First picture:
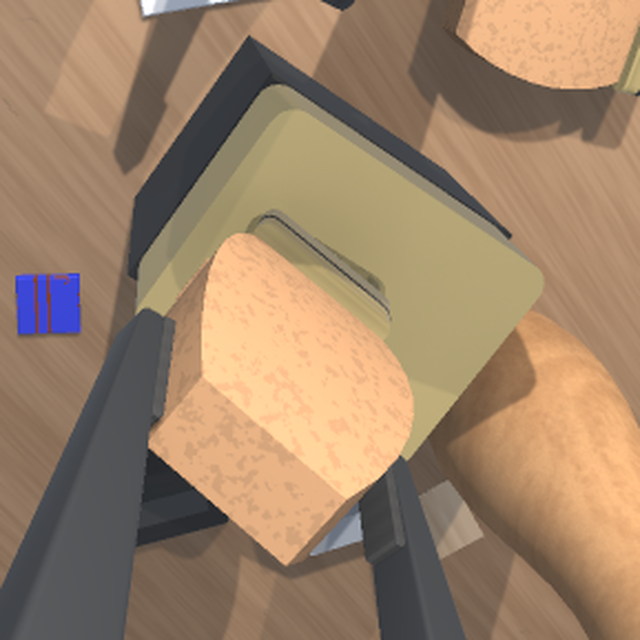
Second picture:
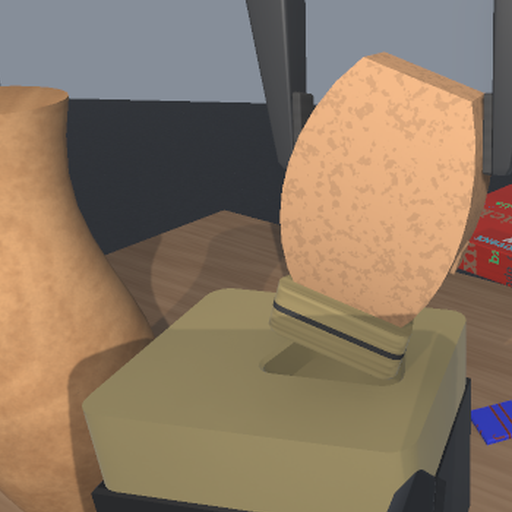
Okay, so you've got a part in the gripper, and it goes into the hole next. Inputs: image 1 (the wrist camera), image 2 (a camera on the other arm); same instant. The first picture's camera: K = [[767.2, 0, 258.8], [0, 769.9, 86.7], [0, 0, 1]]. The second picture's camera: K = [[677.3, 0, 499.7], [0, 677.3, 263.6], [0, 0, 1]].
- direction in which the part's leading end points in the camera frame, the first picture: [0.17, -0.09, 0.98]
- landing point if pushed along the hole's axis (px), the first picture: [297, 273]
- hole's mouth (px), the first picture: [295, 292]
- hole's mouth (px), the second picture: [343, 350]
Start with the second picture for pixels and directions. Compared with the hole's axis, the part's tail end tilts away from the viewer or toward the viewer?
toward
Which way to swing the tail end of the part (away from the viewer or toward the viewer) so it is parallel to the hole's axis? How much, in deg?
5° away
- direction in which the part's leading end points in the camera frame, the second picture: [-0.34, 0.84, 0.41]
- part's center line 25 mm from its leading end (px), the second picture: [372, 249]
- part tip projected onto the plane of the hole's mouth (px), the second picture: [347, 360]
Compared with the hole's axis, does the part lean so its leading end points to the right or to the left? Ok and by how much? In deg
18° left
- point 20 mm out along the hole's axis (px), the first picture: [312, 342]
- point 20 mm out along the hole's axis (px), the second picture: [337, 280]
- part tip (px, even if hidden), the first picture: [302, 289]
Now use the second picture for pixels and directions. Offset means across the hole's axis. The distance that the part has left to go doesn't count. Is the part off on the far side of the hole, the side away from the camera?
No
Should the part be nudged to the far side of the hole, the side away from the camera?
Yes
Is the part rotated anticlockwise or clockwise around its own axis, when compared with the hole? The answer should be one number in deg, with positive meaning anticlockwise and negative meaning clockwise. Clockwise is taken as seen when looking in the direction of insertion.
-2
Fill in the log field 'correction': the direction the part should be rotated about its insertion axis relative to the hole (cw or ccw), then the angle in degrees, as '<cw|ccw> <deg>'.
ccw 2
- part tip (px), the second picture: [345, 336]
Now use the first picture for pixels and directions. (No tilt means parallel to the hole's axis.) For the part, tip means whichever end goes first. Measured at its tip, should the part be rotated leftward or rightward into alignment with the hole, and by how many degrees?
Leftward, 13°
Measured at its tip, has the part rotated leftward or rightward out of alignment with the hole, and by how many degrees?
Rightward, 13°
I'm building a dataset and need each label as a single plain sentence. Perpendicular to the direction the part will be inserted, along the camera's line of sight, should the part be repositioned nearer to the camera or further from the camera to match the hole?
It should be repositioned further from the camera.
